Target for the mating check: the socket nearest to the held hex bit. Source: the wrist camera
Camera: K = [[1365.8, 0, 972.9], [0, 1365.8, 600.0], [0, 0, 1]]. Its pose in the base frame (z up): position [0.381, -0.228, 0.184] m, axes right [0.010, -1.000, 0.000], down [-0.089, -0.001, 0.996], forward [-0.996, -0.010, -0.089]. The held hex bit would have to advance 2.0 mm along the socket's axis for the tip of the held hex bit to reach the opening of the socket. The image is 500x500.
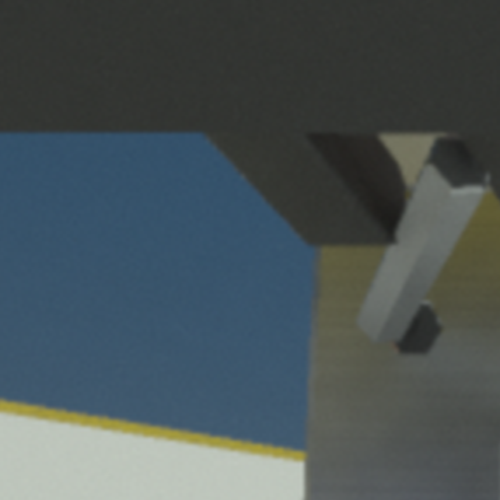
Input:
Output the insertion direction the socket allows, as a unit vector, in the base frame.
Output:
[-1.00, 0.00, 0.00]

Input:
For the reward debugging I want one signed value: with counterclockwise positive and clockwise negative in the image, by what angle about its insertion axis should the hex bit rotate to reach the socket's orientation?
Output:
-15°

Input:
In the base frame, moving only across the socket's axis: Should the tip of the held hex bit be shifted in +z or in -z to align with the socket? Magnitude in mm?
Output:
0.0 mm

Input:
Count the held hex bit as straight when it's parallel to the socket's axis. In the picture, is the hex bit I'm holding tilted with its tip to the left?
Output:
Yes

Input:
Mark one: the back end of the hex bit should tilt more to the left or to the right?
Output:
left

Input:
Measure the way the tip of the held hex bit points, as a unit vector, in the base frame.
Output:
[-0.87, 0.50, 0.01]
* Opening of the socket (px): (413, 327)
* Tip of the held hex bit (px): (381, 321)
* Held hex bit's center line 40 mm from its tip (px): (451, 182)
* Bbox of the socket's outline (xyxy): [386, 303, 440, 351]
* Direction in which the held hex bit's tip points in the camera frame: [-0.50, 0.09, 0.86]
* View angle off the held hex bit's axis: 17°
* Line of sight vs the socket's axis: 27°
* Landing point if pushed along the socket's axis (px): (390, 327)
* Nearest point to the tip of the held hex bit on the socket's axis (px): (405, 321)
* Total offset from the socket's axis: 2.4 mm
